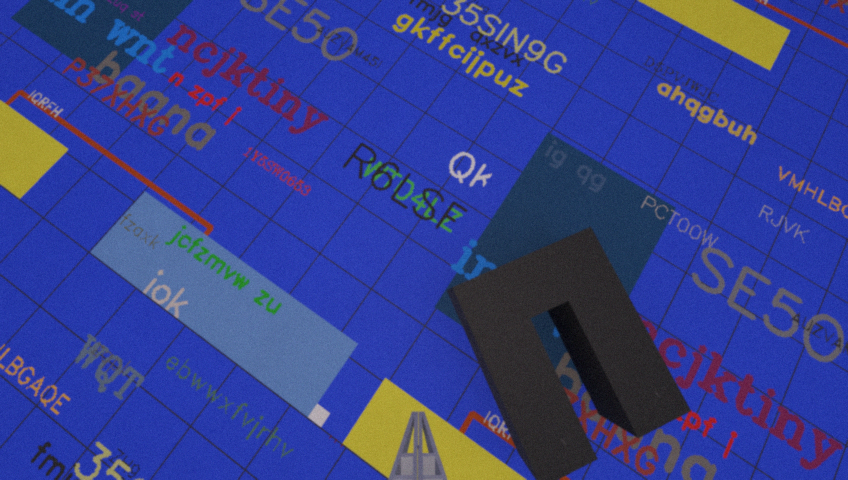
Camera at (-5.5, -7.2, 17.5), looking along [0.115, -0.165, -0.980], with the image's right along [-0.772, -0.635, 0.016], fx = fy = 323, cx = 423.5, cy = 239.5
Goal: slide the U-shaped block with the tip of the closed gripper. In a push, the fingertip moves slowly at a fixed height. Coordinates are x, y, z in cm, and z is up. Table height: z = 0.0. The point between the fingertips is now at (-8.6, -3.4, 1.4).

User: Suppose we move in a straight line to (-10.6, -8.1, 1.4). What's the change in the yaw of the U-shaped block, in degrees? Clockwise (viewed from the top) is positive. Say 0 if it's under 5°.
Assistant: 0

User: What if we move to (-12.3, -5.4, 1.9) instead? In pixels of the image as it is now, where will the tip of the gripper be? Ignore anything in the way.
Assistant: (511, 440)

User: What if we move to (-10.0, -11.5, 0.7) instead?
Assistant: (539, 297)
